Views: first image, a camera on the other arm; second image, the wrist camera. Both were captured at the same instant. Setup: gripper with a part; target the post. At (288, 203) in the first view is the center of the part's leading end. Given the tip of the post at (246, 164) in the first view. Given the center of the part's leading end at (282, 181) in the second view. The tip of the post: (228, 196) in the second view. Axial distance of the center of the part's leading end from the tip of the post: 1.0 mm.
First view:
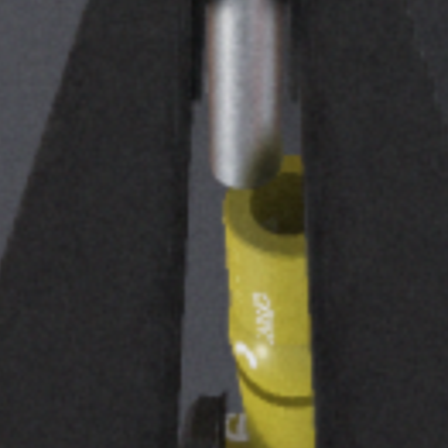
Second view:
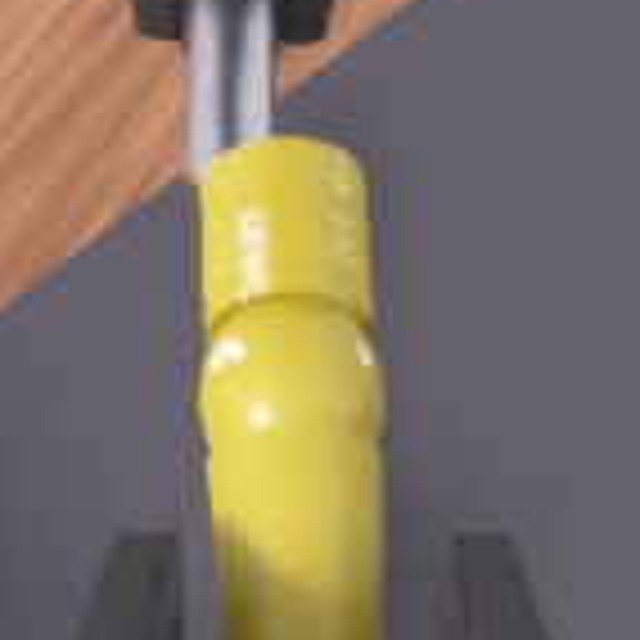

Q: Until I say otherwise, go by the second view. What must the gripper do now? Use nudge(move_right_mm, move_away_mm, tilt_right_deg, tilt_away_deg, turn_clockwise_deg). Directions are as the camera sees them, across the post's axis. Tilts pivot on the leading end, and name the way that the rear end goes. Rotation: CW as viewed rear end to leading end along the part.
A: nudge(-3.7, 3.4, -2, 0, 0)
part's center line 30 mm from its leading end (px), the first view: (296, 404)
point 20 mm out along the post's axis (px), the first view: (246, 305)
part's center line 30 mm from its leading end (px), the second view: (299, 579)
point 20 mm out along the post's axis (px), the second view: (223, 448)
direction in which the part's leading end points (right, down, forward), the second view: [-0.04, -0.90, 0.43]
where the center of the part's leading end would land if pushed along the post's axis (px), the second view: (282, 170)
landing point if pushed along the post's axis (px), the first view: (288, 196)
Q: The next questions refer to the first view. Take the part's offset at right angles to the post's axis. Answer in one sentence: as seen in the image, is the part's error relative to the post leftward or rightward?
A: Its error is rightward.
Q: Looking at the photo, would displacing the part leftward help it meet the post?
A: Yes
